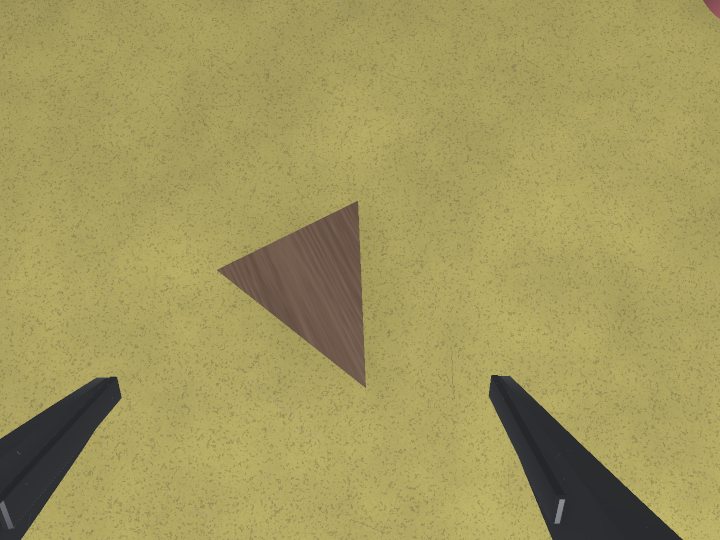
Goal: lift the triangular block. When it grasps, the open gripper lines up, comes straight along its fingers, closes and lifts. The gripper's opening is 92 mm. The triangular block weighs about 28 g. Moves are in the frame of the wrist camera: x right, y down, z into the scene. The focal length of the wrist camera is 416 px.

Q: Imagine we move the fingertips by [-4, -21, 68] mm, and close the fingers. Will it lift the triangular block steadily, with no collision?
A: Yes

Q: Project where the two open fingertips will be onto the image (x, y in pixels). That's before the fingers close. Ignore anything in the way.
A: [206, 288] and [428, 288]

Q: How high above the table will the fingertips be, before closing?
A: 14 mm

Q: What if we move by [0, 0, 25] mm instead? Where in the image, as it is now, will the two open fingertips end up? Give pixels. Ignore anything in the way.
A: [166, 364] and [464, 363]

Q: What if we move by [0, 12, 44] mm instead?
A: [191, 386] and [451, 385]

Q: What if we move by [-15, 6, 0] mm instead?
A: [58, 412] and [428, 410]

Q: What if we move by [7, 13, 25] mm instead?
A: [190, 405] and [486, 403]

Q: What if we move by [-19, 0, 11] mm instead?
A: [74, 375] and [409, 374]

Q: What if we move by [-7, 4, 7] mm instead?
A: [109, 393] and [455, 392]

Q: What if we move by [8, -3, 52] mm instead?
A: [222, 339] and [468, 338]

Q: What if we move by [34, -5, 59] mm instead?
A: [295, 331] and [530, 330]
